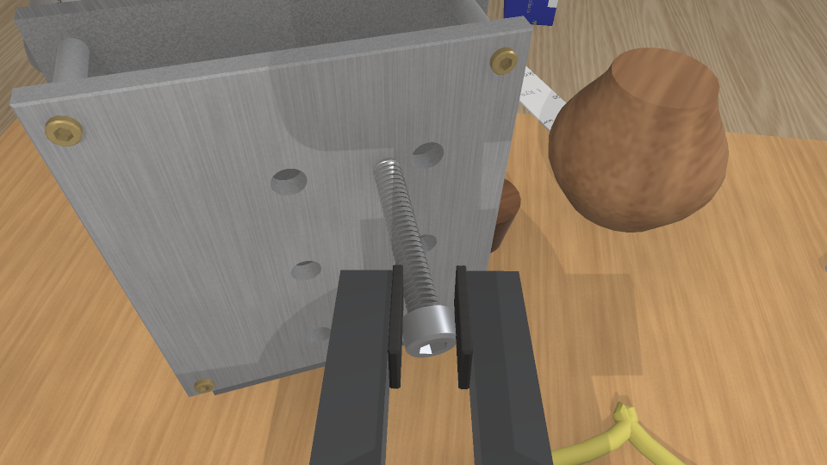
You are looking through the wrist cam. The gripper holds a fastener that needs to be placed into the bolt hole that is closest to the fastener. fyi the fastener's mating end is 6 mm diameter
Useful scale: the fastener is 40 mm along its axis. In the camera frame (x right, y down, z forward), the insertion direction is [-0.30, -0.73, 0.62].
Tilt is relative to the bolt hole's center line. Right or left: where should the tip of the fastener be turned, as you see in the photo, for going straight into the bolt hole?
left

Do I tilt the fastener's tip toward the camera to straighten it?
No.

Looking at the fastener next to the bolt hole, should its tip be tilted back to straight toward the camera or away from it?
Its tip should be tilted back away from the camera.

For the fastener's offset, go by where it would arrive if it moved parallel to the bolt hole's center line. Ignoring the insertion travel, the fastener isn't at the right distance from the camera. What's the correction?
Move it farther from the camera.

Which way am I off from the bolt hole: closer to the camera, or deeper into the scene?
Closer to the camera.

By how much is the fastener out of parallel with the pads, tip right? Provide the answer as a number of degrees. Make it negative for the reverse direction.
-14
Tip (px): [386, 168]
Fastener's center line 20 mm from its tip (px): [408, 251]
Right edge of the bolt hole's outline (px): [443, 148]
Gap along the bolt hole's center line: 1 mm
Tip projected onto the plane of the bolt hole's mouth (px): [384, 163]
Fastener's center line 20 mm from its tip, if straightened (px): [415, 240]
